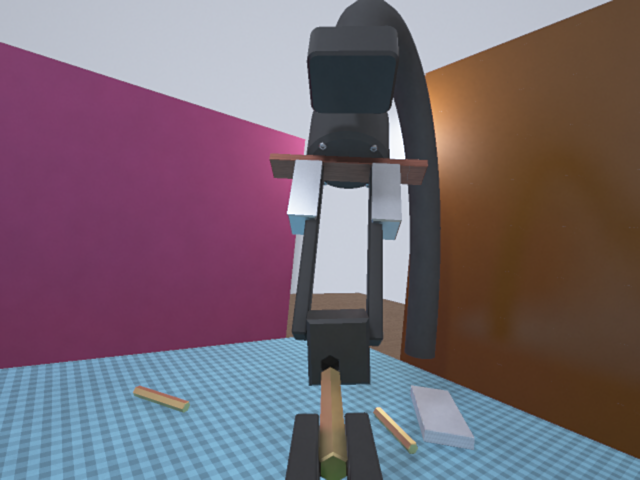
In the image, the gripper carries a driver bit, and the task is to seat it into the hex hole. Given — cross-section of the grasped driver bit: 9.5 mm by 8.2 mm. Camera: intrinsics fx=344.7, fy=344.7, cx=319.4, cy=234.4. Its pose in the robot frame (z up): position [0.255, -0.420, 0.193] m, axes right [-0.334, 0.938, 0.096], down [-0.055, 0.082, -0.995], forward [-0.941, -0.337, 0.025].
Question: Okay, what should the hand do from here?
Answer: It's lined up and straight, so guide it straight in.
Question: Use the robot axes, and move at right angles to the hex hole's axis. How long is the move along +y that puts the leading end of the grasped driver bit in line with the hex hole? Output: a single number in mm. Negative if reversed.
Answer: 0.0
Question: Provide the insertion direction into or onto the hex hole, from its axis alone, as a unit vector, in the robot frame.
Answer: [-0.94, -0.32, 0.06]
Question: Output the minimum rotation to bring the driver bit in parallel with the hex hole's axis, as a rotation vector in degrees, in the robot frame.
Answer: [0, 0, 0]
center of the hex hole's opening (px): (330, 365)
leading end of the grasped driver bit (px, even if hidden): (330, 377)
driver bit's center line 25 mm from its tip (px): (331, 405)
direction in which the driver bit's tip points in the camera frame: [0.02, -0.03, 1.00]
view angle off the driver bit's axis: 24.1°
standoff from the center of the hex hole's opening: 12.8 mm
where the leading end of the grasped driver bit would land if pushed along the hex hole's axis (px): (330, 365)
